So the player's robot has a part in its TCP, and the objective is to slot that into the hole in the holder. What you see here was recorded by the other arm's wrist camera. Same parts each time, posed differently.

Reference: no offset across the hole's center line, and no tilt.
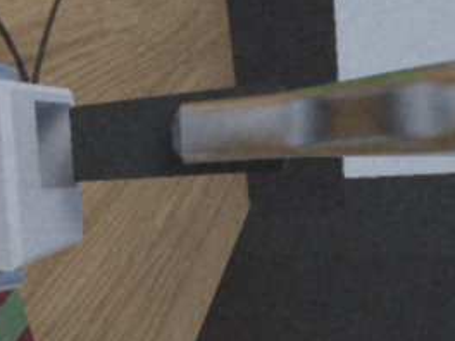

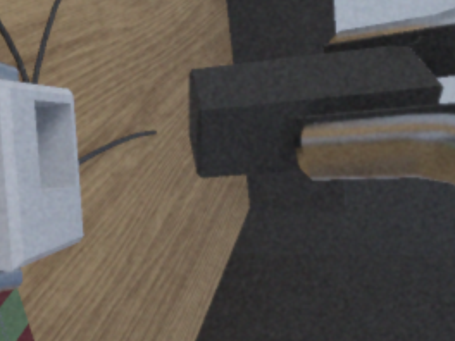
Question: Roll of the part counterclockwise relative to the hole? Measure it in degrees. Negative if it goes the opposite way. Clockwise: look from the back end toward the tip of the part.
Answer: 35
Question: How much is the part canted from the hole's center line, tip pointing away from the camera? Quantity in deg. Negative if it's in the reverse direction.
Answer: -17
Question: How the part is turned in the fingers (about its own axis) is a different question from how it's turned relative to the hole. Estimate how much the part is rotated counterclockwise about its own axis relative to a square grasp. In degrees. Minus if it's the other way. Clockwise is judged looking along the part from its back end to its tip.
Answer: -7

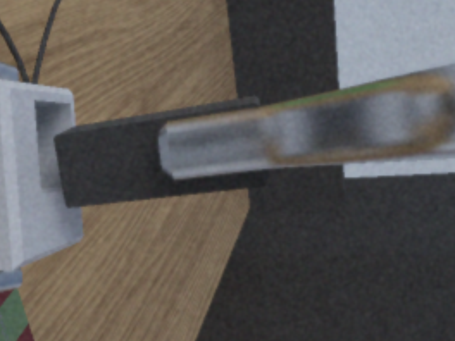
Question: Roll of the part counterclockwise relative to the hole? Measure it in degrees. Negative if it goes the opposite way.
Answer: 8
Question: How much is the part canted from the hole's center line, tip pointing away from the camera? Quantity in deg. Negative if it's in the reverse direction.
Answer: -5
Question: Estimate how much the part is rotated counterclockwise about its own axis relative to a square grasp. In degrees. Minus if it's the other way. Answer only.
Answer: 8

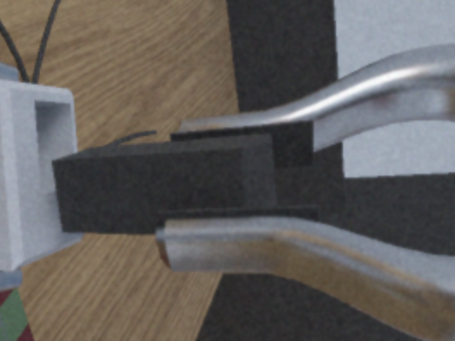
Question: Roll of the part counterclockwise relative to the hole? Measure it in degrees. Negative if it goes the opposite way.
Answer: 8
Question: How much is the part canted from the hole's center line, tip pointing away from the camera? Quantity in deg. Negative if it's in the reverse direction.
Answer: 11
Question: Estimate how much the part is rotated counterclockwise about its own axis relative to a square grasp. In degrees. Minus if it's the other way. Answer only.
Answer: -32

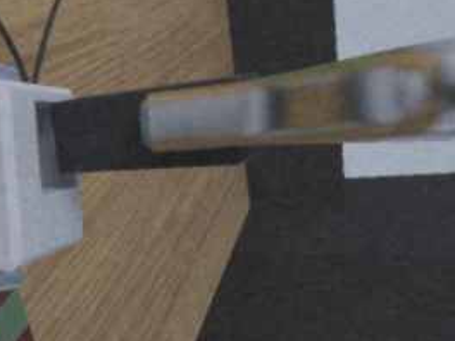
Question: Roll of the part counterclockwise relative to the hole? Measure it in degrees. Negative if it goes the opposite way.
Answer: 7
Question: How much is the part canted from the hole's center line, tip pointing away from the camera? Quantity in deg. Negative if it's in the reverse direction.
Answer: 10
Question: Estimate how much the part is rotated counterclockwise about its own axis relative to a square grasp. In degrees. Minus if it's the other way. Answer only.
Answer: 7

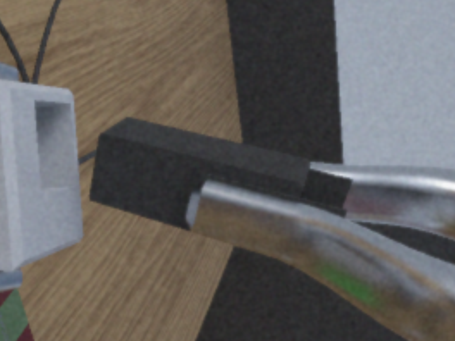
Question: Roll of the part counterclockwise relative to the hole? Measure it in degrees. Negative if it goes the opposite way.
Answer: 14
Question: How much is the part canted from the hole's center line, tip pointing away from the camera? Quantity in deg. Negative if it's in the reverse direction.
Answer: -1
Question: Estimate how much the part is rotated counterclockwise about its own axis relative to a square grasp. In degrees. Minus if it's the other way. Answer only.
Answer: -2

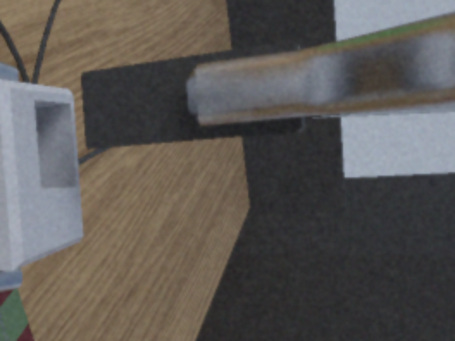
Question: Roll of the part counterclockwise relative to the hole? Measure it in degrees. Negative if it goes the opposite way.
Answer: 0
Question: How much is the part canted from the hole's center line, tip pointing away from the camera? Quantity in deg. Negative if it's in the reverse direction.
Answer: 0
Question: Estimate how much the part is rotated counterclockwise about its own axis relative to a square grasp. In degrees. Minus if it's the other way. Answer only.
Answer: 0

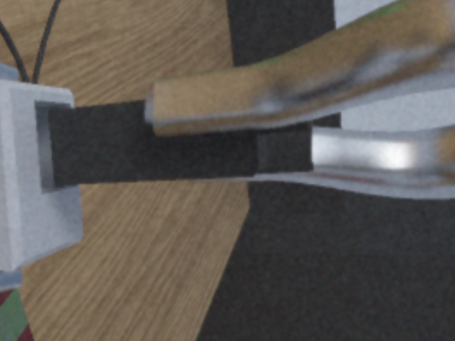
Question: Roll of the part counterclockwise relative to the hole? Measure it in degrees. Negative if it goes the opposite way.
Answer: 3
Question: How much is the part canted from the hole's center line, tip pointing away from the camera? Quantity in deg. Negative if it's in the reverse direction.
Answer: 1
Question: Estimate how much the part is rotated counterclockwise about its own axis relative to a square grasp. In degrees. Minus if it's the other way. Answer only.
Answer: 25
